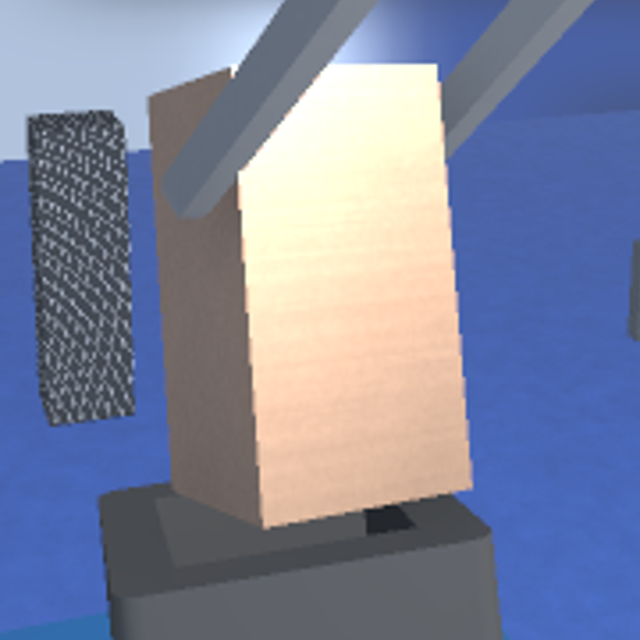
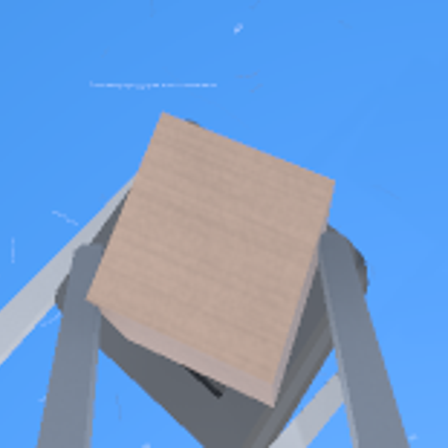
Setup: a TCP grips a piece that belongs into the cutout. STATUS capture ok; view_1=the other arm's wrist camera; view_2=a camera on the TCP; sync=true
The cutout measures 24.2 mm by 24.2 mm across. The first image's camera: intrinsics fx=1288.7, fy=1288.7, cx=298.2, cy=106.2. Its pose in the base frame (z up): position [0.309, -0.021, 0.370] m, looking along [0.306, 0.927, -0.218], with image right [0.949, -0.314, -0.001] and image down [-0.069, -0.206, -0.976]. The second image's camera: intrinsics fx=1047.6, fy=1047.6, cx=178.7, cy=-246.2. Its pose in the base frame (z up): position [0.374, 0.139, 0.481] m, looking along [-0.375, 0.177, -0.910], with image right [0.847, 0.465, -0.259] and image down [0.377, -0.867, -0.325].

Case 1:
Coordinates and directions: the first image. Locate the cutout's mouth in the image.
(277, 512)
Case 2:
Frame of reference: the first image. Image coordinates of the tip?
(316, 489)
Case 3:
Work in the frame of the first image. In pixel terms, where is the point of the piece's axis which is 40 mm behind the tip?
(289, 119)
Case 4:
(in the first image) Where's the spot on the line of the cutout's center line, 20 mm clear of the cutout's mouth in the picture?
(258, 324)
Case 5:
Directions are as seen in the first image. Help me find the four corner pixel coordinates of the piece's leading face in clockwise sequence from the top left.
(172, 490), (359, 458), (472, 488), (262, 528)
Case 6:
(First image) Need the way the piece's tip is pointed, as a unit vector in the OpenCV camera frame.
[0.07, 0.99, -0.09]
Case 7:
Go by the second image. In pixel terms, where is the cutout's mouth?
(204, 276)
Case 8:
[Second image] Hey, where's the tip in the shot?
(227, 291)
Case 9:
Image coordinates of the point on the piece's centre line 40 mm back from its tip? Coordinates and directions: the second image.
(215, 244)
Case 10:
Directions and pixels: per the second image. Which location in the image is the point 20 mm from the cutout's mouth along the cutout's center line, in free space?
(185, 259)
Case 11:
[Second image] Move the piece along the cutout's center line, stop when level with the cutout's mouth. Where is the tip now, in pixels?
(228, 292)
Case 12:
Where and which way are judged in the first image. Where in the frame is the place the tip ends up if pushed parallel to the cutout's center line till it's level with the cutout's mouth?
(318, 504)
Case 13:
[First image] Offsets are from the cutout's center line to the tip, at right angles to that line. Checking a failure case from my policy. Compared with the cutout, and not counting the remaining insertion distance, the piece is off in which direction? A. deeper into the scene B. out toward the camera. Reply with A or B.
A
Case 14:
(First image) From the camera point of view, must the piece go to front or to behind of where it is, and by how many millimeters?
To front, 1 mm
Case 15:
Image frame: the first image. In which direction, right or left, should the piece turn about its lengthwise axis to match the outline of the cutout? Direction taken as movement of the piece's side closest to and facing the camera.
left
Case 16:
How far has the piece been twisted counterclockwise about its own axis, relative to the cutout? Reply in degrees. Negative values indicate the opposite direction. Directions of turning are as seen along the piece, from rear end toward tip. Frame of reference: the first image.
16
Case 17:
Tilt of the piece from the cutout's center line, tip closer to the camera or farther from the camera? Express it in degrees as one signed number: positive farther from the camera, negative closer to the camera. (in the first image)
-5
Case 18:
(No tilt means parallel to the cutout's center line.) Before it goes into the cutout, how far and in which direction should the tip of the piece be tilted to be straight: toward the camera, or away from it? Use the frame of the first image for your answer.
5° away from the camera
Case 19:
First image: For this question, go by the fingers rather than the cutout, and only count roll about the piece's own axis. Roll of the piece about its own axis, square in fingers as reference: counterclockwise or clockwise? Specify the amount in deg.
clockwise, 25 deg
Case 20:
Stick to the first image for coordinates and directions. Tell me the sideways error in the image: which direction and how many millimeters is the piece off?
Right, 4 mm
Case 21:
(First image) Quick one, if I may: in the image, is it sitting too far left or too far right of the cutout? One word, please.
right
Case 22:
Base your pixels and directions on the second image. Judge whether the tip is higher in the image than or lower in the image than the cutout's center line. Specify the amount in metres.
lower, 0.002 m
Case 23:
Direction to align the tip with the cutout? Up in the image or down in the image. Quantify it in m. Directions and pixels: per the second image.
up, 0.002 m
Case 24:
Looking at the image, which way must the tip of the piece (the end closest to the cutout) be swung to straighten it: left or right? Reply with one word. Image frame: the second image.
right
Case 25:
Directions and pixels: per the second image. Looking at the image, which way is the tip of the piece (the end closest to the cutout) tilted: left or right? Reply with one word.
left
